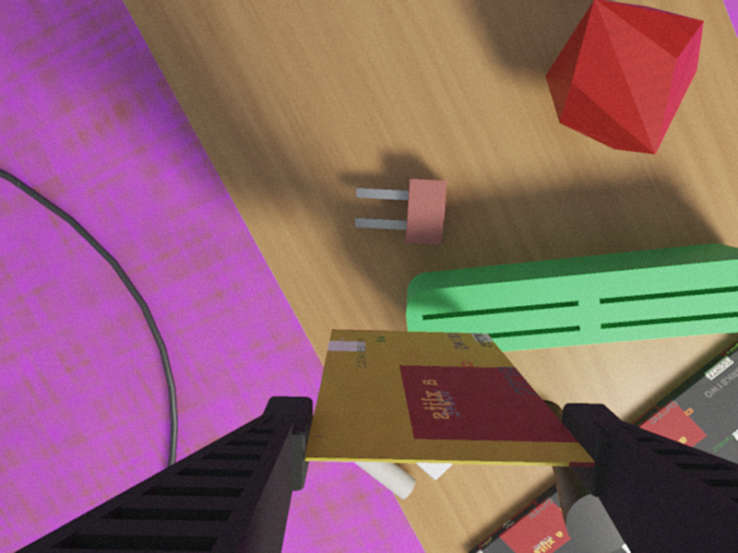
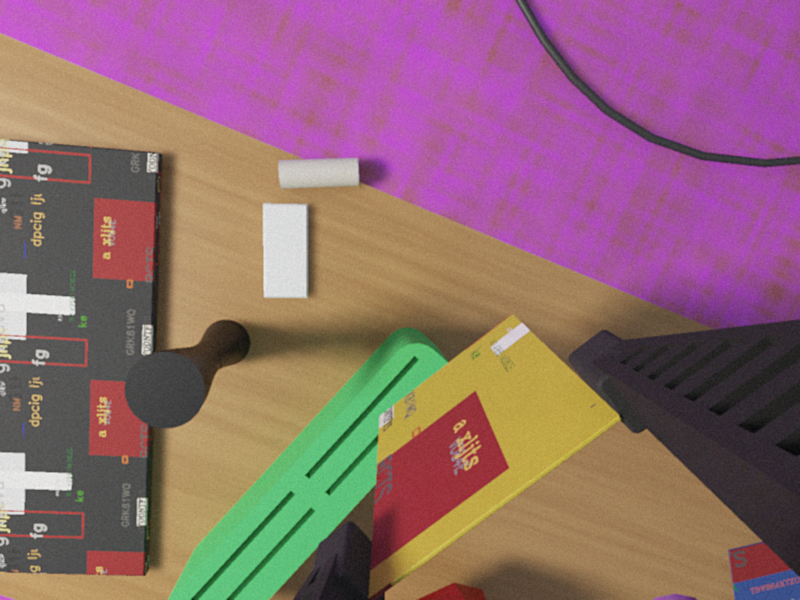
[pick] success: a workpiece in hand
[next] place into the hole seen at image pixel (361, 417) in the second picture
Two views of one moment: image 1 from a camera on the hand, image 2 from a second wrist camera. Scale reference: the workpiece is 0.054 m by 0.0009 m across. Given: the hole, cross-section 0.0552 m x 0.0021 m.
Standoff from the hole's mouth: 9 mm
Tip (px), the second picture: (445, 366)
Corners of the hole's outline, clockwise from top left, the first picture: (425, 338), (579, 325), (579, 331), (425, 344)
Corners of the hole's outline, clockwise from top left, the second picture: (414, 356), (418, 360), (309, 478), (305, 474)
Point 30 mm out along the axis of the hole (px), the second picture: (362, 450)
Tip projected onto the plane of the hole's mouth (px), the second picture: (441, 360)
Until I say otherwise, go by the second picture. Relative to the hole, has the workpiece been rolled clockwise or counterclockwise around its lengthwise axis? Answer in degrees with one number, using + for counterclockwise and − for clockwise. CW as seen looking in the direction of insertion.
-8.4
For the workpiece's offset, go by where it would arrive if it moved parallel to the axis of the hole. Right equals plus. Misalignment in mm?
31 mm
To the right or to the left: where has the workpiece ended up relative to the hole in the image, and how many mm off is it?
To the right, 31 mm
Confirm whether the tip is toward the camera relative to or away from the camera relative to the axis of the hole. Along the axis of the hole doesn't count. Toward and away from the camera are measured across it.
Toward
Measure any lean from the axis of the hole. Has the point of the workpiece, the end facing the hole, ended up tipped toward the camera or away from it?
Toward the camera
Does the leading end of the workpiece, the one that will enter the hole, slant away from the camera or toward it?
toward
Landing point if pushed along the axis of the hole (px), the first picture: (409, 324)
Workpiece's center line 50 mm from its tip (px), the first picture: (426, 387)
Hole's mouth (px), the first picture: (501, 335)
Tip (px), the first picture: (409, 332)
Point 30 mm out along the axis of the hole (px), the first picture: (517, 364)
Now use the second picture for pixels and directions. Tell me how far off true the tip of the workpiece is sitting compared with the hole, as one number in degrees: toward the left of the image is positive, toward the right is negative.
-4.6°
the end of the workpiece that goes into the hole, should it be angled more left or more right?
left
